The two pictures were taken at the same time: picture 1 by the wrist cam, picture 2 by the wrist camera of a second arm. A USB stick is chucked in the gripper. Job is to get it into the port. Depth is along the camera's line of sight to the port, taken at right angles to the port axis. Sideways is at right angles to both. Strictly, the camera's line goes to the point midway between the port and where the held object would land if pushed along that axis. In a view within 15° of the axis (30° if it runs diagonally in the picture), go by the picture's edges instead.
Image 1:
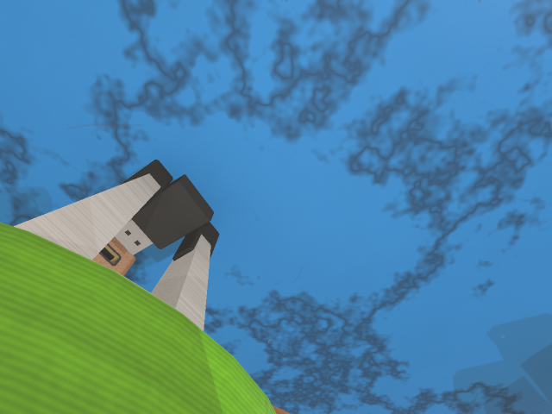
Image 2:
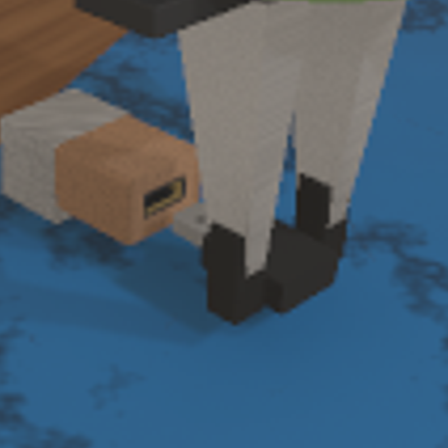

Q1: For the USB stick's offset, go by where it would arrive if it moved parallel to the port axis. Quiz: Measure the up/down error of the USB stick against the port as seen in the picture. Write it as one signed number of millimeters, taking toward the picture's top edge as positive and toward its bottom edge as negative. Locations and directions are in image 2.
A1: -0.8 mm
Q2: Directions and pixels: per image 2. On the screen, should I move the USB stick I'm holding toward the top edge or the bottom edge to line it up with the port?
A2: top
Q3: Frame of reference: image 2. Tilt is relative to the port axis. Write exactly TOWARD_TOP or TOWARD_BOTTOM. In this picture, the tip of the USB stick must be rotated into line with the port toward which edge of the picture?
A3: TOWARD_BOTTOM
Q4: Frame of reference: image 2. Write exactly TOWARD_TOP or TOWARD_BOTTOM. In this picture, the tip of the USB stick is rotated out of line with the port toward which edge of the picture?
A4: TOWARD_TOP
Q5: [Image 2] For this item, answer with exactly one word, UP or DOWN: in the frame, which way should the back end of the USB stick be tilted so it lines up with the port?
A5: UP
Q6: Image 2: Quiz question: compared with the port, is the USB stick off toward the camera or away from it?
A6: Toward it
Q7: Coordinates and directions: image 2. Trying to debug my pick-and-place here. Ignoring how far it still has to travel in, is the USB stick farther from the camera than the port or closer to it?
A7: Closer
